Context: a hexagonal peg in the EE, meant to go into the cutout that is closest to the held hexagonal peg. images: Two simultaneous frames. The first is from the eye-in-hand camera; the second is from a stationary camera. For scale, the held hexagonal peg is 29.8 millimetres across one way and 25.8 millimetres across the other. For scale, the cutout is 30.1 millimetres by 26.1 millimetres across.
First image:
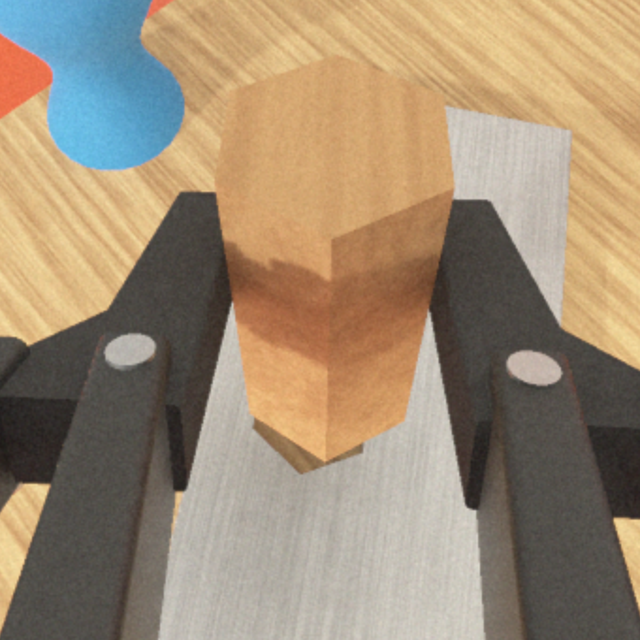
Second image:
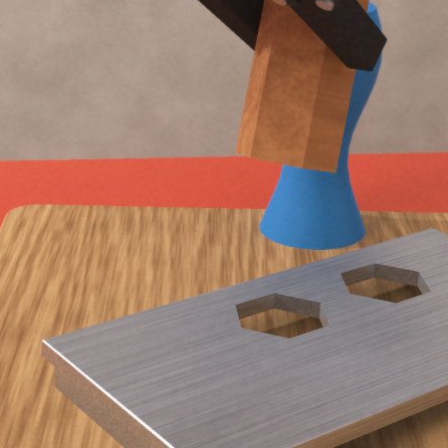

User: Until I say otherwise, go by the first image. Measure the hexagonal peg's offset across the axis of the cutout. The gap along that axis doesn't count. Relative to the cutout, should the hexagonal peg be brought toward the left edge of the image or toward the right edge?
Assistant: It should be brought toward the right edge.
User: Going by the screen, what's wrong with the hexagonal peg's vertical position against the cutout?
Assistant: It's low
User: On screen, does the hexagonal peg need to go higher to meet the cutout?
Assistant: Yes
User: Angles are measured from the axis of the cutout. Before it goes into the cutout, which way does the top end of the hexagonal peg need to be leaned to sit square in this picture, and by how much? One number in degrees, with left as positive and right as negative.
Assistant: -3°
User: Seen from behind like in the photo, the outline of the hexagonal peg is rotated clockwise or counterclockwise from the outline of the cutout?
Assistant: counterclockwise
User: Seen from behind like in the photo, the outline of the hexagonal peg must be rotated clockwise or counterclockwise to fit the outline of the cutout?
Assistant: clockwise
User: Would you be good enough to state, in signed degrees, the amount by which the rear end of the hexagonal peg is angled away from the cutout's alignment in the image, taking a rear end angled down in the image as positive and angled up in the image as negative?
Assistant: -18°
